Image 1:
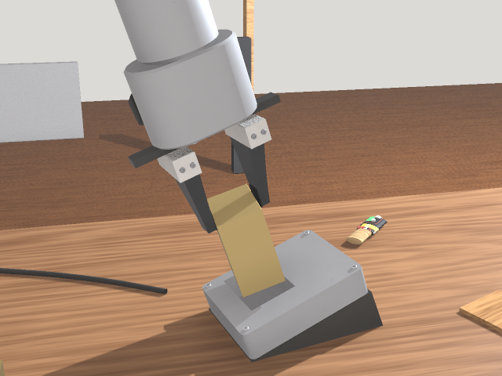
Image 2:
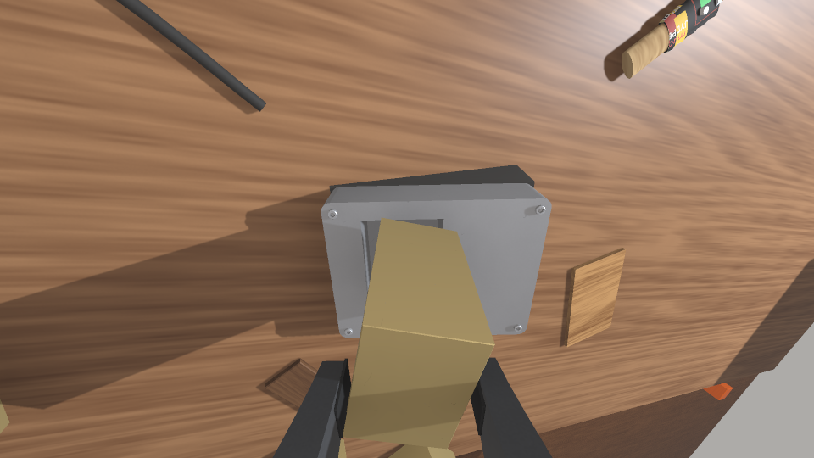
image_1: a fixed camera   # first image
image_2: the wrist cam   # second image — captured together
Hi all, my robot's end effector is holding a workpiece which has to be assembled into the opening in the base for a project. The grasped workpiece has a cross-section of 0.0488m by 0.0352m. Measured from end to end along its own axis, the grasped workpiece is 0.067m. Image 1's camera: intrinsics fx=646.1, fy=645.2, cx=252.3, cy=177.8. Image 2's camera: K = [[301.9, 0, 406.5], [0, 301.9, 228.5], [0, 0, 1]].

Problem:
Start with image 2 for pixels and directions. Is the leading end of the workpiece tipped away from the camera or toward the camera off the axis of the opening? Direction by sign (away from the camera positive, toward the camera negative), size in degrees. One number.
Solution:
0
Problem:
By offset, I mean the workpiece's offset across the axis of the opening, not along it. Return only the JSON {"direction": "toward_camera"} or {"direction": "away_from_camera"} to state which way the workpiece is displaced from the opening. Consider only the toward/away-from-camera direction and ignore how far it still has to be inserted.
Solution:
{"direction": "toward_camera"}
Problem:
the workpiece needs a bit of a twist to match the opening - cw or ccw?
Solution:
ccw
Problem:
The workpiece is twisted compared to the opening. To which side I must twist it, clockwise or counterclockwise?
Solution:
Counterclockwise
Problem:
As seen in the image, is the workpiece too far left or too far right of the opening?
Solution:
Too far right
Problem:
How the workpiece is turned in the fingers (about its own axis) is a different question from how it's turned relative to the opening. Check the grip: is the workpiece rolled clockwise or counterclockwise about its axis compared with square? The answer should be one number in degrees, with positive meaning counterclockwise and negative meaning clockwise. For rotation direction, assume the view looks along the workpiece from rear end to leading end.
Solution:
-13
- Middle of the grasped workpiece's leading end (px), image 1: [256, 273]
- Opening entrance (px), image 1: [258, 283]
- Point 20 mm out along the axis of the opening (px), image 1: [251, 263]
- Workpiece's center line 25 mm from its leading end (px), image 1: [248, 248]
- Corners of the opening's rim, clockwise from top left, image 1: [223, 281], [264, 259], [295, 286], [251, 310]
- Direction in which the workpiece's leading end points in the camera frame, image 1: [0.28, 0.85, 0.44]
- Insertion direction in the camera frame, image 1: [0.28, 0.86, 0.43]
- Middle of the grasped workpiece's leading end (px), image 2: [408, 268]
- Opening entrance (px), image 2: [403, 266]
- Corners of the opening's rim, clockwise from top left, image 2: [360, 220], [443, 218], [440, 306], [368, 308]
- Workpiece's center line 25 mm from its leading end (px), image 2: [409, 301]
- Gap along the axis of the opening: 7 mm
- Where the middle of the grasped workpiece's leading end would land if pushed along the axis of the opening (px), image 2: [408, 260]
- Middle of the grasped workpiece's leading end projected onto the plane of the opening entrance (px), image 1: [259, 280]
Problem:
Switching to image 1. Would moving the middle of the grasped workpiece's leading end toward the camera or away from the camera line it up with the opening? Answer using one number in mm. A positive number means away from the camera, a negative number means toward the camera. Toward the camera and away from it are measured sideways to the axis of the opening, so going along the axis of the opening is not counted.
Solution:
-4
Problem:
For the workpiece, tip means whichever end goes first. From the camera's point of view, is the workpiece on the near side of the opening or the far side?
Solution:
The far side.
